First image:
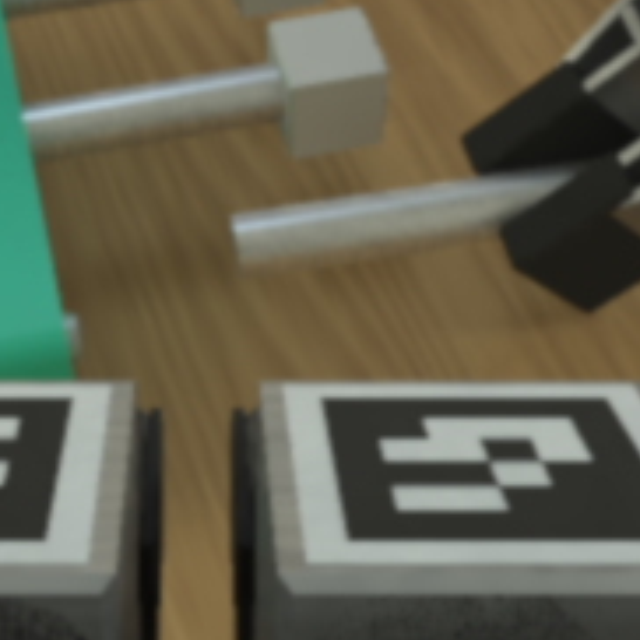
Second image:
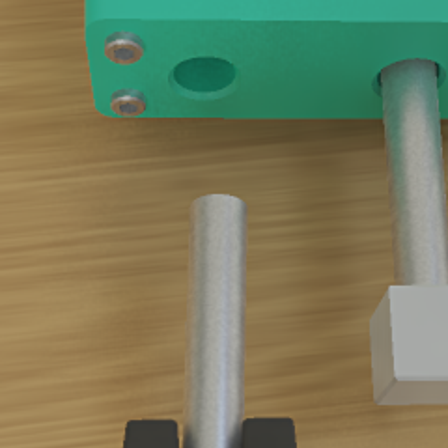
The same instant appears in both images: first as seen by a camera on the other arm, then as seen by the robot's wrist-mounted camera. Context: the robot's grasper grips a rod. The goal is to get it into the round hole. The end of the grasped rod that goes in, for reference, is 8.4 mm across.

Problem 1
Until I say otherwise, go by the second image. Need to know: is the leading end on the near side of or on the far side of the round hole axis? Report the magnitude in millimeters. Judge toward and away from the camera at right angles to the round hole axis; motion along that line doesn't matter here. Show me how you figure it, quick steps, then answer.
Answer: The second image: leading end at (218, 208), round hole at (204, 79)
The first image: leading end at (234, 247), round hole at (58, 307)
Let g be the gap along the axis, d the offset away from the second image's camera, and s the offset to the right in the second image
s ≈ 1.6 mm
In the second image it looks 17.6 mm out along the axis: 0.84 g + 0.55 d = 17.6
In the first image it looks 23.4 mm out along the axis: 1.0 g - 0.01 d - 0.01 s = 23.4
Solving: g = 23.4 mm, d = -3.7 mm
=> 3.7 mm to the near side
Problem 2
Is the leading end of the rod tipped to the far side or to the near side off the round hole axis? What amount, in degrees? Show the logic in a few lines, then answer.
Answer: Leading end at (218, 208)
30 mm back along its center line: (213, 406)
If it were straight, that would be at (223, 407)
The difference has a component of 0.7 px to the near side
At about 1.82 px/mm, that's 0.7 / 1.82 = 0.4 mm
Its back end leans asin(0.4 / 30) = 1° that way, so its leading end points to the far side
=> 1° to the far side
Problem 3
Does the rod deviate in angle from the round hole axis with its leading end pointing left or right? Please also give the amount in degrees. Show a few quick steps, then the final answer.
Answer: Leading end at (218, 208)
30 mm back along its center line: (213, 406)
If it were straight, that would be at (223, 407)
The difference has a component of 9.9 px left
At about 7.18 px/mm, that's 9.9 / 7.18 = 1.4 mm
Its back end leans asin(1.4 / 30) = 3° that way, so its leading end points right
=> 3° right
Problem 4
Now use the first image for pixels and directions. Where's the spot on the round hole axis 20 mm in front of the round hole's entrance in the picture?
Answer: (212, 278)
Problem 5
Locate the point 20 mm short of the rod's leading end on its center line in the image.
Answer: (388, 223)
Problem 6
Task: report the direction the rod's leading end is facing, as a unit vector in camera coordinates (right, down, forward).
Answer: [-0.99, 0.15, -0.07]
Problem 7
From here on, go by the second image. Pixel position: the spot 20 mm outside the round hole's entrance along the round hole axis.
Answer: (207, 198)
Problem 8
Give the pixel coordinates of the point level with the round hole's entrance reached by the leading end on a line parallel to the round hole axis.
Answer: (215, 65)
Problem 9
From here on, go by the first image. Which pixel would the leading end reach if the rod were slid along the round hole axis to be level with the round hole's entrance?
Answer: (53, 280)
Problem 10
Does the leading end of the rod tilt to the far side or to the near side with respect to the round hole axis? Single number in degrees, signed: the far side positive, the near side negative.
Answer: 2
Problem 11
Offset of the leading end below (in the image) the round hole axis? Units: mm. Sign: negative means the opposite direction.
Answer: -3.4
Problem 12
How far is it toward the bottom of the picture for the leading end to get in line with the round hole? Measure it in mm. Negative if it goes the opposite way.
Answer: 3.4
